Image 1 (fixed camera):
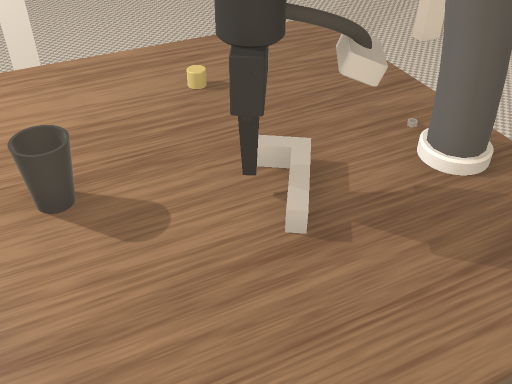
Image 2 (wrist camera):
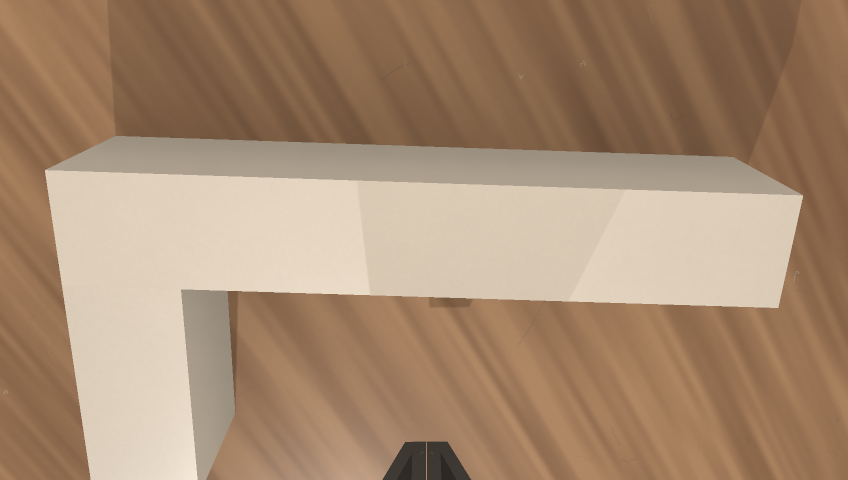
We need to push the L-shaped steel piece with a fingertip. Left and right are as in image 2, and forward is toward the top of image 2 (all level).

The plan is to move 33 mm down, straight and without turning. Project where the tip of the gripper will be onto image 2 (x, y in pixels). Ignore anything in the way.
(425, 391)

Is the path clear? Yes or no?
No

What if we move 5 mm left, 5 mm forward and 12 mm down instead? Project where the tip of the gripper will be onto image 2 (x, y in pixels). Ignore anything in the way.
(403, 421)

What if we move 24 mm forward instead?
(426, 375)
